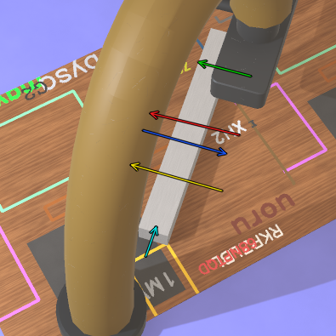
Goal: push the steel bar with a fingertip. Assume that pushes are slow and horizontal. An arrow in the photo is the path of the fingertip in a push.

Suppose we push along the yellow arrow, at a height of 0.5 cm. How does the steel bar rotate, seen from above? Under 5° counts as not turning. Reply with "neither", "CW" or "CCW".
CW
